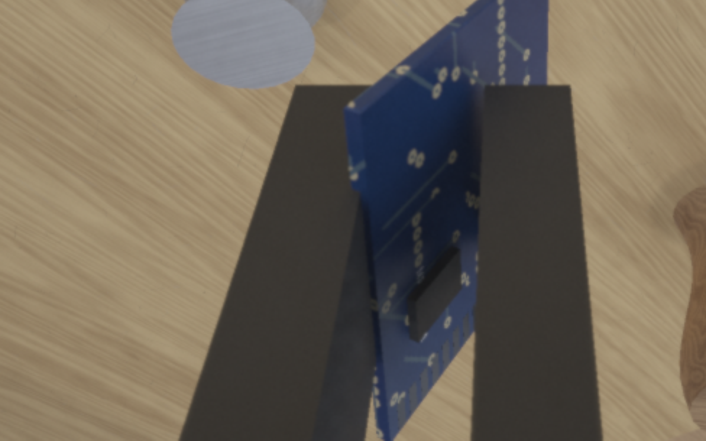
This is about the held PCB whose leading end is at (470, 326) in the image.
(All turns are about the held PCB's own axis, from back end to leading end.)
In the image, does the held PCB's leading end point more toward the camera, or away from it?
Away

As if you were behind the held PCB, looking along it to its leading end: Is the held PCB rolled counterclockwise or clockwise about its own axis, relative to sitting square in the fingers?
Clockwise

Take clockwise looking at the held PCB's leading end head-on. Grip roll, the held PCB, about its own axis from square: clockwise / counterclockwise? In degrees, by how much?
Counterclockwise, 28 deg

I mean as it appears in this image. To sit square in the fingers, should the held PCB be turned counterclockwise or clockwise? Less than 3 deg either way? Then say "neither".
Counterclockwise

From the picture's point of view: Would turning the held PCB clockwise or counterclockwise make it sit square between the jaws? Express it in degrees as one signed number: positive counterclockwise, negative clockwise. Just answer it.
28
